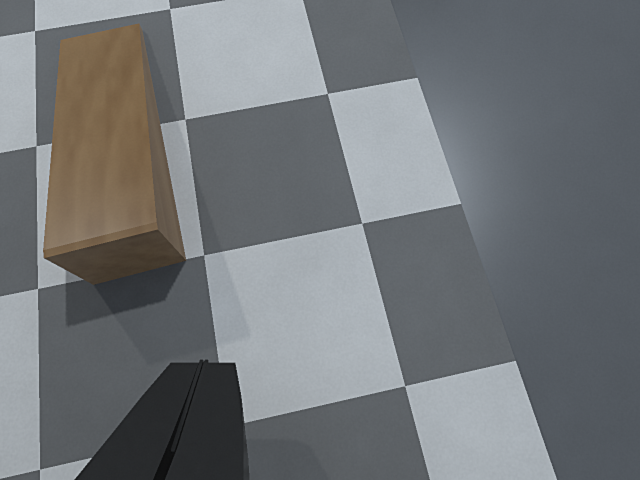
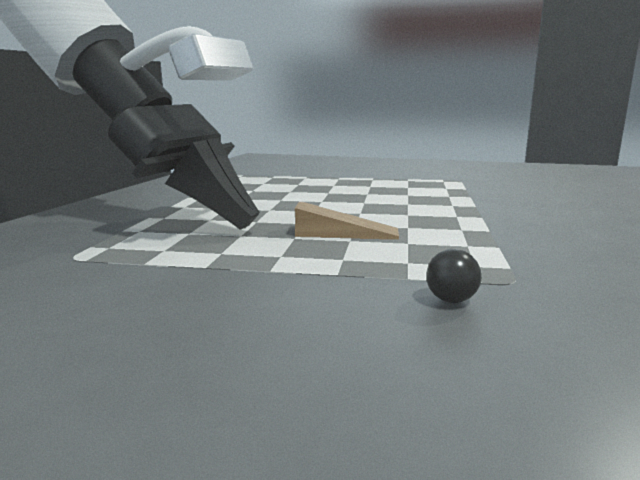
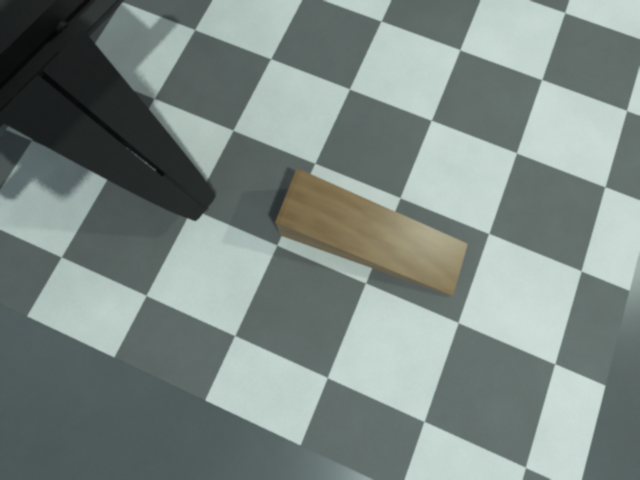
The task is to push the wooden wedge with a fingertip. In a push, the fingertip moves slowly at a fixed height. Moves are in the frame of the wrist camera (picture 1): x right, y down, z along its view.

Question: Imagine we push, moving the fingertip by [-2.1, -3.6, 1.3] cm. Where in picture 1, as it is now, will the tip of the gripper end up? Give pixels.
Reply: [139, 233]

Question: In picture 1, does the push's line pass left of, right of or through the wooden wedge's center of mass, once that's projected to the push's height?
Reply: Through it

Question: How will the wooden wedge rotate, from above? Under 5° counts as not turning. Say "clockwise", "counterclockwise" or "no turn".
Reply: no turn
